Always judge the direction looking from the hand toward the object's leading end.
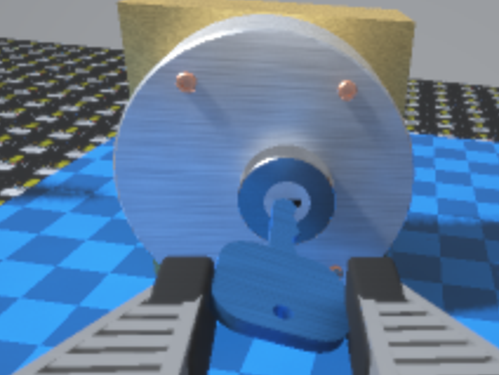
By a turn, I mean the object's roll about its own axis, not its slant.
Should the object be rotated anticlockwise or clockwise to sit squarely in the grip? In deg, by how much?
Anticlockwise, 18.7 deg
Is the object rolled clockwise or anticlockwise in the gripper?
Clockwise
